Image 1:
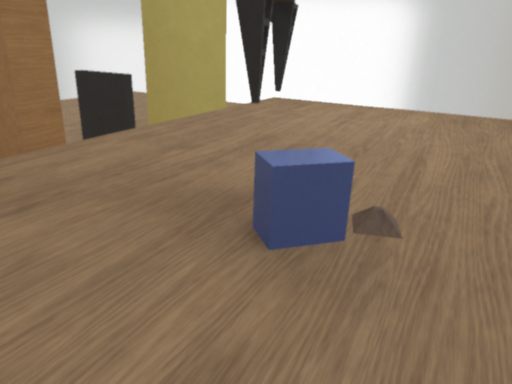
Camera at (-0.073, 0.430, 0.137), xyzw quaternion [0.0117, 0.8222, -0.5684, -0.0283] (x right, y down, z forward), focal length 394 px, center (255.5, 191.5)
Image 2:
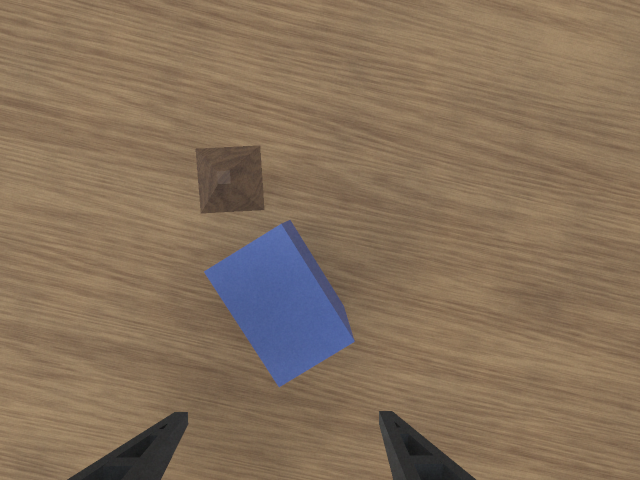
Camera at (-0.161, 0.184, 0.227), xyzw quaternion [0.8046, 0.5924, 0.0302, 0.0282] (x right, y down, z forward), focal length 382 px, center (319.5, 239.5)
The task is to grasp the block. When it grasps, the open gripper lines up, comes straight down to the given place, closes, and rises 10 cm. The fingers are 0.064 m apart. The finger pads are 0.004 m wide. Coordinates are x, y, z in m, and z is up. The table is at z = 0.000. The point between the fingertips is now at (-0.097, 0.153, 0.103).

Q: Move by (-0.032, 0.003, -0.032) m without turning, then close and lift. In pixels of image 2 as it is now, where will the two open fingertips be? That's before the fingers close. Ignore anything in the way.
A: (195, 302) and (351, 302)

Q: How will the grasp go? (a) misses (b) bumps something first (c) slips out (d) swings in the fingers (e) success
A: a

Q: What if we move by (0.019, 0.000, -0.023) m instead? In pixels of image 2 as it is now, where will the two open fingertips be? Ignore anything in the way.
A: (222, 429) and (383, 428)

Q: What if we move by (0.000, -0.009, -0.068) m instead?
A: (214, 350) and (339, 350)

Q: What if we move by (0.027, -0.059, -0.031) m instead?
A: (100, 477) and (252, 476)

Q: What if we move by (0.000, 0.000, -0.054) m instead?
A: (225, 355) and (359, 355)
